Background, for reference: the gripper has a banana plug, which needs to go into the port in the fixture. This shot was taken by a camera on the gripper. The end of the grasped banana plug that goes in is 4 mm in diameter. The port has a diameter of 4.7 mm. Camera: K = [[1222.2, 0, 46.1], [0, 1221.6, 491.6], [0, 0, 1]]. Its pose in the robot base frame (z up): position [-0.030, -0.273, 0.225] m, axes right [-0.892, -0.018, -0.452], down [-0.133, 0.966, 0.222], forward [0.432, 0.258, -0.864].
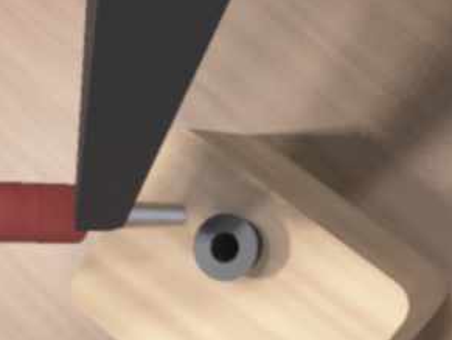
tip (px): (182, 216)
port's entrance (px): (224, 247)
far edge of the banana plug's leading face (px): (176, 217)
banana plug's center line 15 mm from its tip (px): (94, 214)
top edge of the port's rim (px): (223, 231)
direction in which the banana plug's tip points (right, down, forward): [0.88, -0.09, 0.47]
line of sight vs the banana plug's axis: 55°
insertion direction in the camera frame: [0.45, -0.22, 0.86]
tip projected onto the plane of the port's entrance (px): (202, 214)
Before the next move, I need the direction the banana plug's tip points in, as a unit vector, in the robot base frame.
[-0.56, 0.02, -0.83]
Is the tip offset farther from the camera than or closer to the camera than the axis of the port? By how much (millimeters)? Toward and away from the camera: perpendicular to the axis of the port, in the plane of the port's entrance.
3.2 mm farther
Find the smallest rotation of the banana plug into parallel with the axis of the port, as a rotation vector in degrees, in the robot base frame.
[-1, -34, 0]
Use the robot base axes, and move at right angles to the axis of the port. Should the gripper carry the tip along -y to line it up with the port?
no
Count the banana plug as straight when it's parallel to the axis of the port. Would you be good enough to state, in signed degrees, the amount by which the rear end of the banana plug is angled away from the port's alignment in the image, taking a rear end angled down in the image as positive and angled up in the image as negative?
-6°
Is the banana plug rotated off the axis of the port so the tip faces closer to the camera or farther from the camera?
closer
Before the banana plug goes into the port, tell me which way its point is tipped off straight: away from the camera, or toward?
Toward
